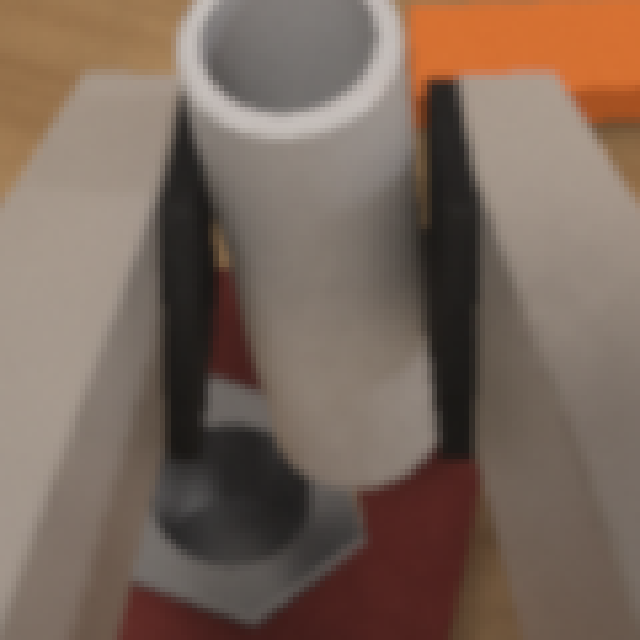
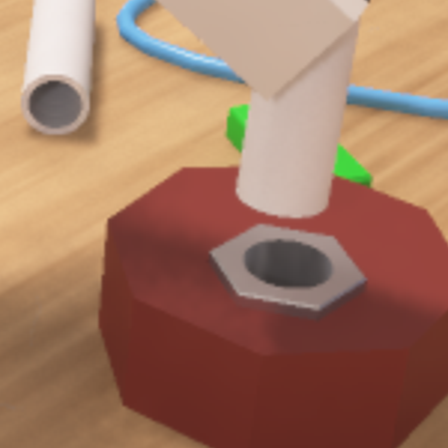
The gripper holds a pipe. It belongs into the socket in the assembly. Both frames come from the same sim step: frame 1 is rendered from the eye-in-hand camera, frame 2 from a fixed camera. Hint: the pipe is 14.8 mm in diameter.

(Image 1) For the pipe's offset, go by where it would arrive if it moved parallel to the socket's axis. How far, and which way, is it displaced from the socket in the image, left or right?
11.7 mm right

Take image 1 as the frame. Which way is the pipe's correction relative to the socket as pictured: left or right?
Left

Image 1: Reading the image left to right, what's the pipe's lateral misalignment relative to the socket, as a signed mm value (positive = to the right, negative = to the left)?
+11.7 mm

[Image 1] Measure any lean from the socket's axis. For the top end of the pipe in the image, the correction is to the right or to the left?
right

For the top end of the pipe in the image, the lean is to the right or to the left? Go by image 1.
left

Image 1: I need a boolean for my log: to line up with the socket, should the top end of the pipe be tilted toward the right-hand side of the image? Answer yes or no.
yes
